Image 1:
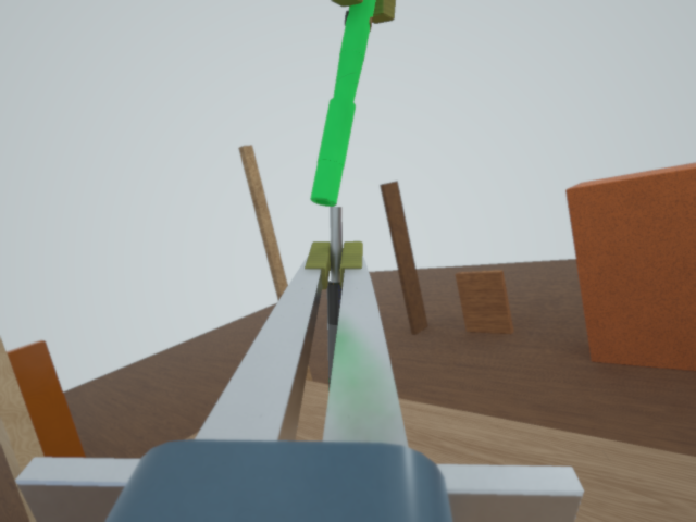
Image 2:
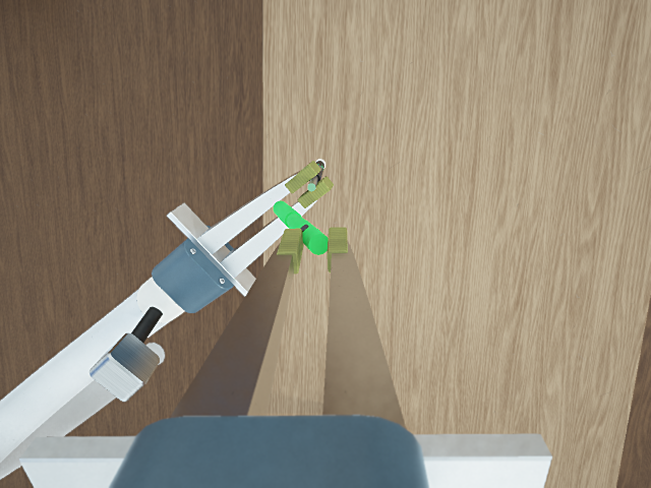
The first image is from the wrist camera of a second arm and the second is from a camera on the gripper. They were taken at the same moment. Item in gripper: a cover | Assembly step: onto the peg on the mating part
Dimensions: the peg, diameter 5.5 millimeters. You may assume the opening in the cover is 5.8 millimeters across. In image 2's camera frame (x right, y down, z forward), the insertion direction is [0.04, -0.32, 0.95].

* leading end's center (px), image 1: [323, 202]
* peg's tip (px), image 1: [335, 206]
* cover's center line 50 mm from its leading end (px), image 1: [347, 80]
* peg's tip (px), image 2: [311, 187]
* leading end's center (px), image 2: [280, 208]
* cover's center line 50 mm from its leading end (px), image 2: [297, 224]
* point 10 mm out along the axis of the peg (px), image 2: [310, 190]
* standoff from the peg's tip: 1.8 mm
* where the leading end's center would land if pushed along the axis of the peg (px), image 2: [280, 207]
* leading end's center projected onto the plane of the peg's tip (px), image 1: [323, 207]
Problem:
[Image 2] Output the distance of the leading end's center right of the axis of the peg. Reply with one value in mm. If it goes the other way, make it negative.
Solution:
-21.0
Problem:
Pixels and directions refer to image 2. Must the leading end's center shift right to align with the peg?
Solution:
yes
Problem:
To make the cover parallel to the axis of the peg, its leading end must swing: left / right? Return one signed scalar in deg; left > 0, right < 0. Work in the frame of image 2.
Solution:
-19
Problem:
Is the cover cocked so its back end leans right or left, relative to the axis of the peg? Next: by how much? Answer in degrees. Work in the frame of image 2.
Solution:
right, 19°
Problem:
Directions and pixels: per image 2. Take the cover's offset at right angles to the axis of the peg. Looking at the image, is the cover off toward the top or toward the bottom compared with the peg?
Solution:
It's off toward the bottom of the image.
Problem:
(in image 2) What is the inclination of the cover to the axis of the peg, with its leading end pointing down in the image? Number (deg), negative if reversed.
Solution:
3
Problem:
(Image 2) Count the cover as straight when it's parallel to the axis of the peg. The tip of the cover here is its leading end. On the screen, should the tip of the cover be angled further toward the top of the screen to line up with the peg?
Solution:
Yes
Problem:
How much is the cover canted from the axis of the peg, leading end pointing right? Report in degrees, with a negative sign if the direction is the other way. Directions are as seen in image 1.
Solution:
-12
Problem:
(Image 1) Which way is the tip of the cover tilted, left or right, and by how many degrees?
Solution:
Left, 12 degrees
